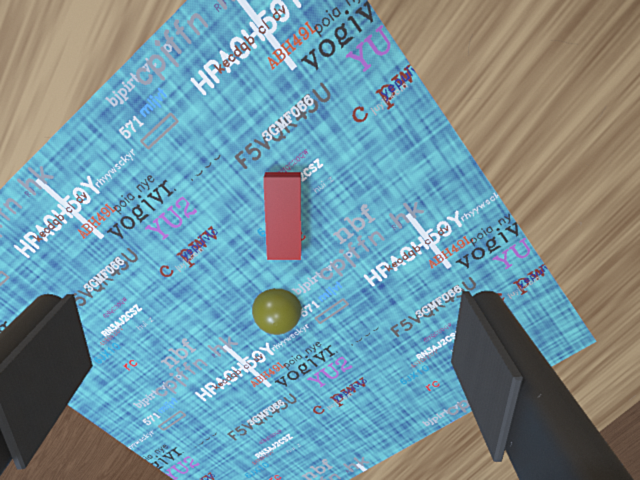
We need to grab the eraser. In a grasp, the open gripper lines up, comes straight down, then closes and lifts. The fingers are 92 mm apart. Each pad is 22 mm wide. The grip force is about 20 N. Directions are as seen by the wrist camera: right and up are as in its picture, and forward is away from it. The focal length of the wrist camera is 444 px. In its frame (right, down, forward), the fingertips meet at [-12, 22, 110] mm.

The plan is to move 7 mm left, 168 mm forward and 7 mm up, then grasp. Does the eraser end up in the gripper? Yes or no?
Yes

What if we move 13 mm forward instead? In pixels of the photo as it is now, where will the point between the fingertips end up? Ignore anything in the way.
[276, 319]

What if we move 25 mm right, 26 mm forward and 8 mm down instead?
[362, 336]

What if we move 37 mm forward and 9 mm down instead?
[284, 334]
